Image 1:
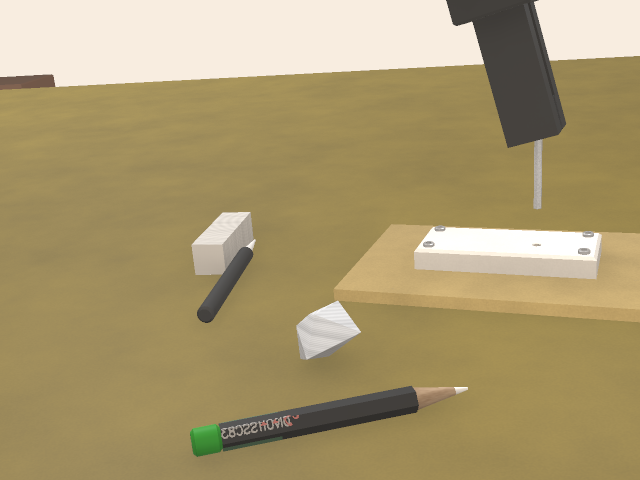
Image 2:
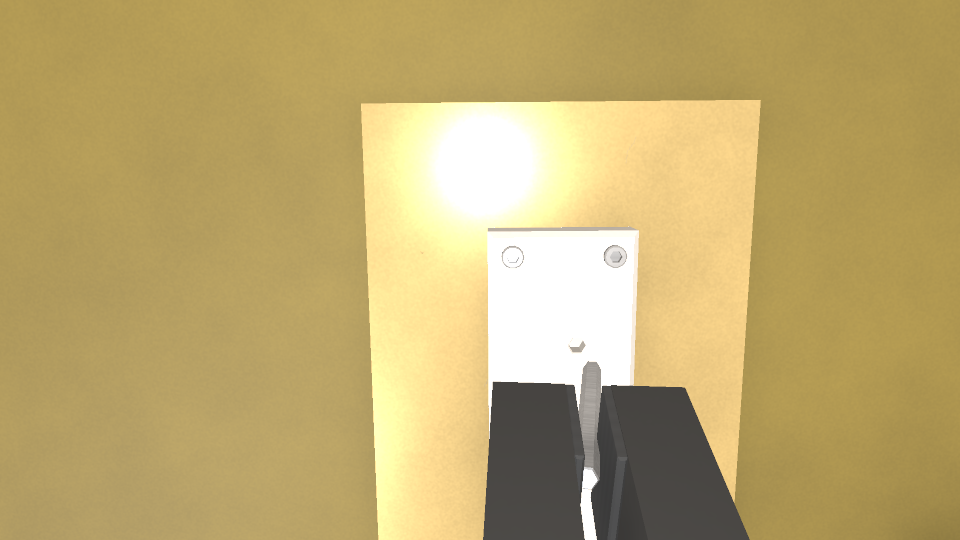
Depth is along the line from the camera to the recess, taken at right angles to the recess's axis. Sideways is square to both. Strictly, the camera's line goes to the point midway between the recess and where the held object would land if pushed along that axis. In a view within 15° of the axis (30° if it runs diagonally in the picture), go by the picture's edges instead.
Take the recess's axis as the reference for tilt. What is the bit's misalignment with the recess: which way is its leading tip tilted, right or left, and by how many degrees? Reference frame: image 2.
Right, 10 degrees
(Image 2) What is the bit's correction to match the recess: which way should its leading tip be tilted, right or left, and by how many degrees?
Left, 10 degrees
